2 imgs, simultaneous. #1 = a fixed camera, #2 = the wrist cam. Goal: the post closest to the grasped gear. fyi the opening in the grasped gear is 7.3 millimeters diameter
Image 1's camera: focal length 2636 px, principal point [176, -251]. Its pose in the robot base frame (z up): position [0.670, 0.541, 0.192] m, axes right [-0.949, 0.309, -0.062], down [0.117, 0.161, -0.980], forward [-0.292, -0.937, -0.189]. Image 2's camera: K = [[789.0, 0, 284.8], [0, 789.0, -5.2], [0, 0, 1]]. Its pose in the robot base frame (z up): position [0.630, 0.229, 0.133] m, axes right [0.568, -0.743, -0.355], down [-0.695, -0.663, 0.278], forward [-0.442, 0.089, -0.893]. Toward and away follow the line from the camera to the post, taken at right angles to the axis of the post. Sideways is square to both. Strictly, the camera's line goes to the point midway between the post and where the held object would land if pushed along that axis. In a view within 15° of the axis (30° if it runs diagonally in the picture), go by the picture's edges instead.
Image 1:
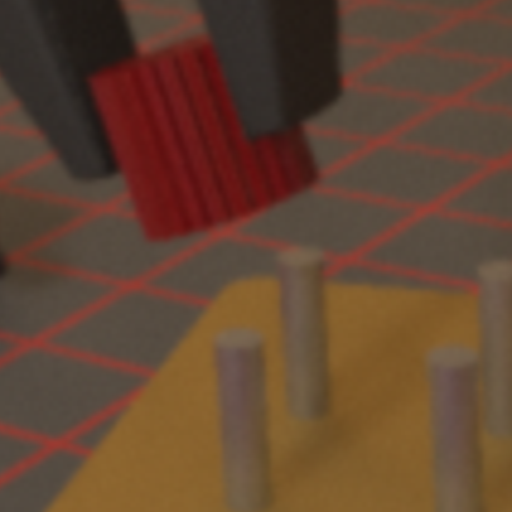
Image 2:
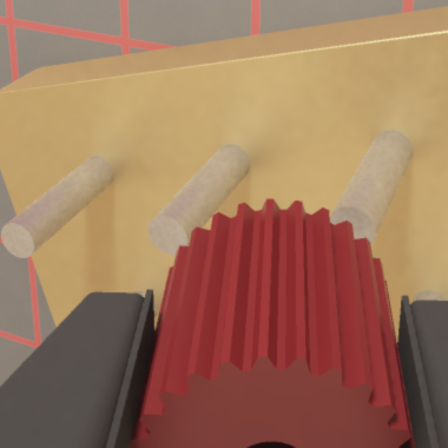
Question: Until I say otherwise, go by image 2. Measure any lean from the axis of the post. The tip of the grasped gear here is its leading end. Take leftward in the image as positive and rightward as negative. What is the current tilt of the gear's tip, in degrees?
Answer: 19°

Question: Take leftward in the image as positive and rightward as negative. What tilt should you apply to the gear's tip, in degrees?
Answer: -19°

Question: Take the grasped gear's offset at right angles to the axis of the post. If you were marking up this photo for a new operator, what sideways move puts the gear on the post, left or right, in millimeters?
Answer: Right, 4.3 mm

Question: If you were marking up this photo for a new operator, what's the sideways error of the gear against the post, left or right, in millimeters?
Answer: Left, 4.3 mm

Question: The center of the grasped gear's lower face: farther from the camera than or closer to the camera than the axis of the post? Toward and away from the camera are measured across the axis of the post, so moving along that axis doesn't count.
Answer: Closer

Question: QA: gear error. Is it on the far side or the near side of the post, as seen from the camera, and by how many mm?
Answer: Near side, 2.2 mm

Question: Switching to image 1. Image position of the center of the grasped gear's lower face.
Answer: [233, 208]

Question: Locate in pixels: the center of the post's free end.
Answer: [238, 338]

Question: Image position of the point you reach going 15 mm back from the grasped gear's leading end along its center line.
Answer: [197, 104]

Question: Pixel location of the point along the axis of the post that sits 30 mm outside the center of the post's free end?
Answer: [226, 135]

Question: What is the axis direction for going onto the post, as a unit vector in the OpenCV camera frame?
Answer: [0.06, 0.98, 0.19]

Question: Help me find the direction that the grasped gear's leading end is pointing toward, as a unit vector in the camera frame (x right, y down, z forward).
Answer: [0.33, 0.94, -0.04]

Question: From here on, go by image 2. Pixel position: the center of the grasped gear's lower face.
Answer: [276, 293]

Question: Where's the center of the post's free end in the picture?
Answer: [351, 228]

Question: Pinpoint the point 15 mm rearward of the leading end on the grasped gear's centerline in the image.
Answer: [273, 397]

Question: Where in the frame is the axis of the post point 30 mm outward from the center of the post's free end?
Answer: [272, 381]

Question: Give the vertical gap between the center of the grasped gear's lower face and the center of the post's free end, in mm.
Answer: 21.1

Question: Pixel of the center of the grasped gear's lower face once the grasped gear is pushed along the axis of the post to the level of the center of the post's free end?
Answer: [331, 201]

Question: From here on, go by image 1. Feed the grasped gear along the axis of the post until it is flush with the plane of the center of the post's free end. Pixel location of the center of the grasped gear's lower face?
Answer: [242, 352]

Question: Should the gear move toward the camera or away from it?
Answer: away
